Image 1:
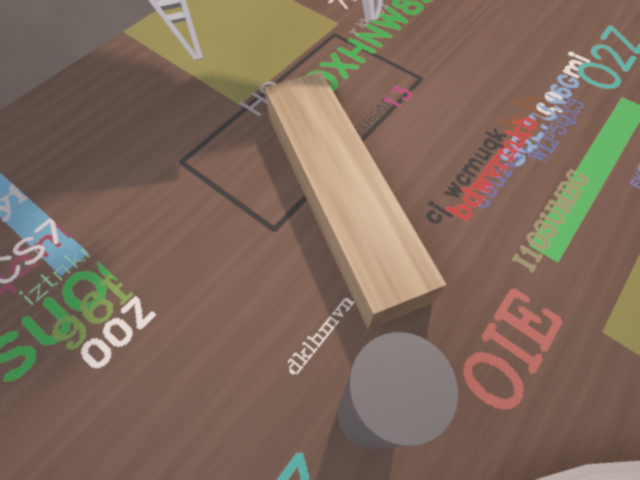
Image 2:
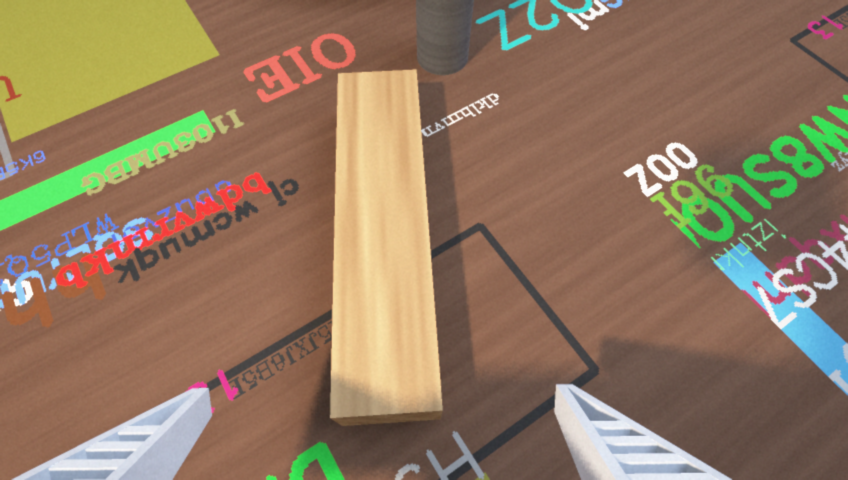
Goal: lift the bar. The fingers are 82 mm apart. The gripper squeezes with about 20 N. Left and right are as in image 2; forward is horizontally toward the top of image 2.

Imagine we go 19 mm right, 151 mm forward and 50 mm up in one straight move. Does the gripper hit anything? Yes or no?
No
